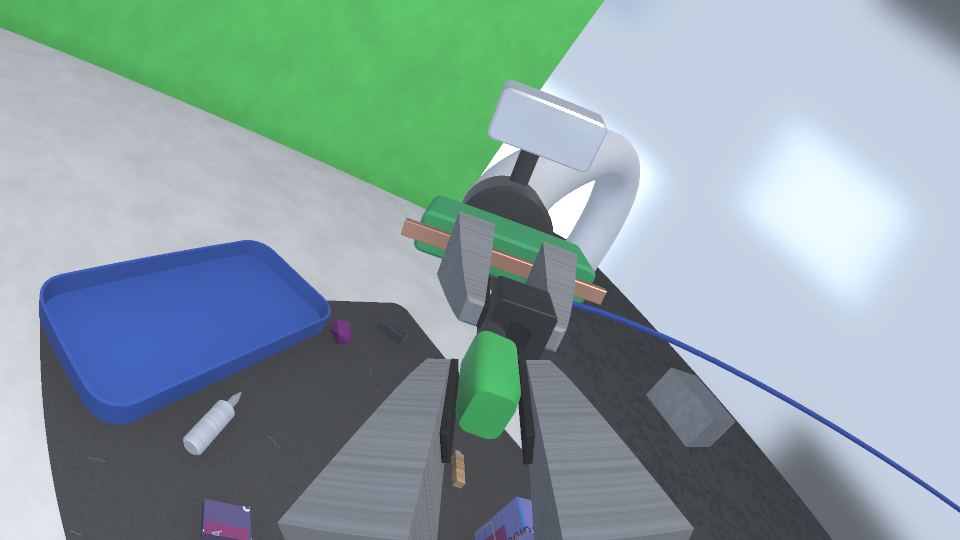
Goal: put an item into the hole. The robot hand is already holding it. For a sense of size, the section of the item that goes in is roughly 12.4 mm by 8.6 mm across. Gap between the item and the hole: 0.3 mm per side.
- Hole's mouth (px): (515, 339)
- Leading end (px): (488, 337)
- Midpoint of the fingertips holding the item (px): (488, 373)
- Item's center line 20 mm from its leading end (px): (488, 368)
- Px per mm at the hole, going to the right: 2.7
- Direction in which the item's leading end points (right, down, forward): [0.02, -0.33, 0.94]
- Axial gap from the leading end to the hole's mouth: 6 mm
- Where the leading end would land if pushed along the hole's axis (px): (488, 329)

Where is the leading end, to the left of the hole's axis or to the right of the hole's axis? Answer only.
Left

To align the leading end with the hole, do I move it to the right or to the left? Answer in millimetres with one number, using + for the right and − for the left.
10

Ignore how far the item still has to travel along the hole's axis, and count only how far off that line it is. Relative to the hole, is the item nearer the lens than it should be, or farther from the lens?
Nearer

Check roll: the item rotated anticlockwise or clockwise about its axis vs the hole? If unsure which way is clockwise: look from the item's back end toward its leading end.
Clockwise

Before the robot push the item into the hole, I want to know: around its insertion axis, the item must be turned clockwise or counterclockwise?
Counterclockwise

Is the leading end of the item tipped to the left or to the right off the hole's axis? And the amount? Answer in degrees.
0°

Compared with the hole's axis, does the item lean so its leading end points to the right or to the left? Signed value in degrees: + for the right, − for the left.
0
